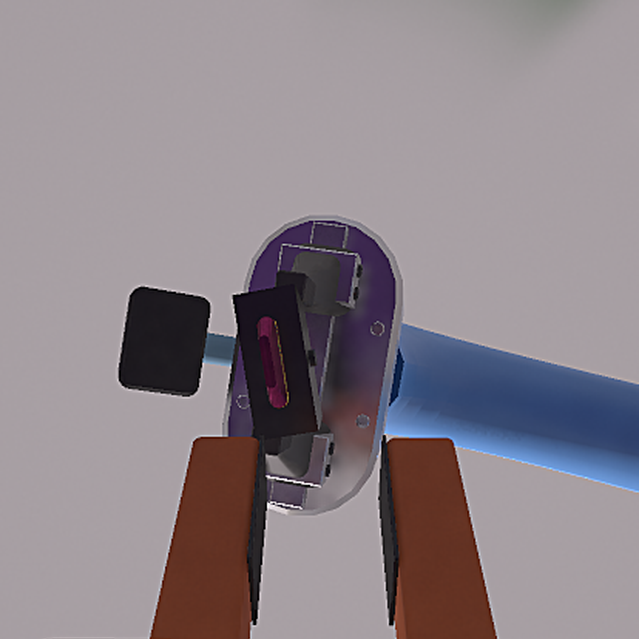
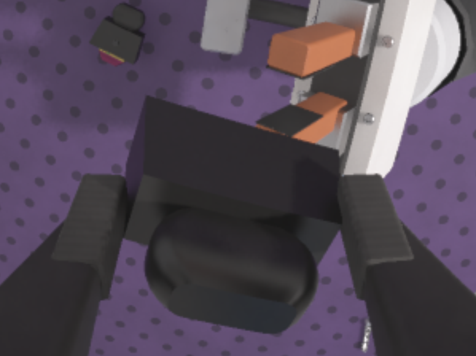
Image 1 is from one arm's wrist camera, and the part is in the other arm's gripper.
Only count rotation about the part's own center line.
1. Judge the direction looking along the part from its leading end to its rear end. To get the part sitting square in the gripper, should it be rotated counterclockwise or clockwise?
clockwise
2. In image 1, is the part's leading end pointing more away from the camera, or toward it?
toward
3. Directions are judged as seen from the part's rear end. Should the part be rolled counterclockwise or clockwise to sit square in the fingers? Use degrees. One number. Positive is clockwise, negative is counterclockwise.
-19
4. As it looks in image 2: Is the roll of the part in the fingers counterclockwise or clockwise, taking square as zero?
clockwise
